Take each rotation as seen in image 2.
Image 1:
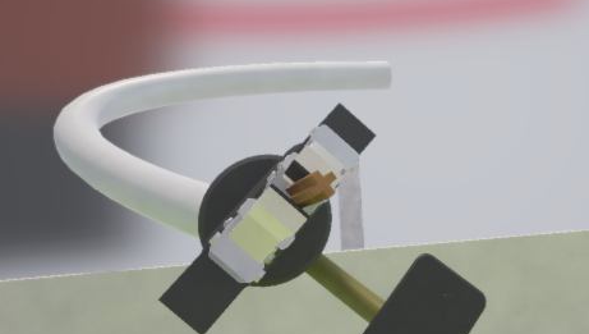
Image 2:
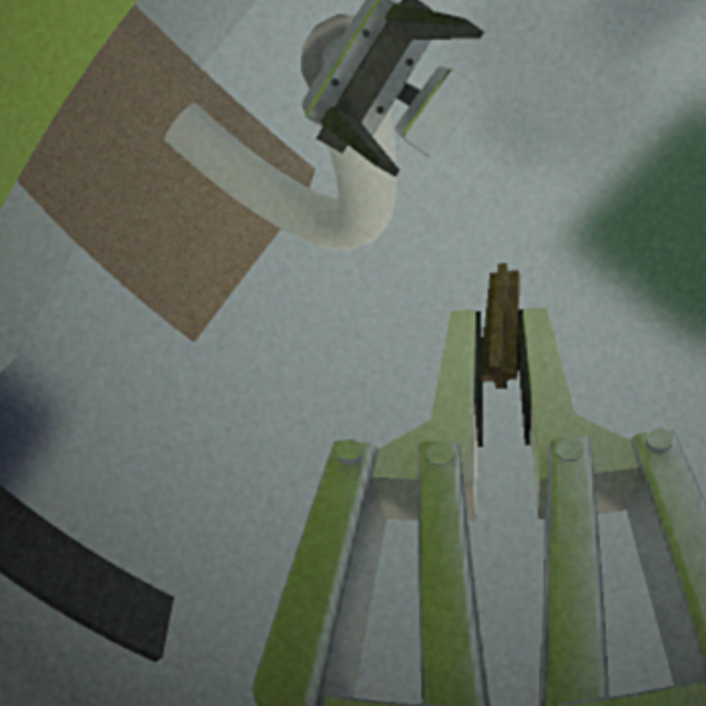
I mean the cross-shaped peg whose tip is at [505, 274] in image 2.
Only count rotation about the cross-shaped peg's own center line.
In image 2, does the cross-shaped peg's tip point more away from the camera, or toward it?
Away

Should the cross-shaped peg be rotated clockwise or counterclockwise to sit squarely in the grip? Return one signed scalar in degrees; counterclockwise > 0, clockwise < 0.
-9
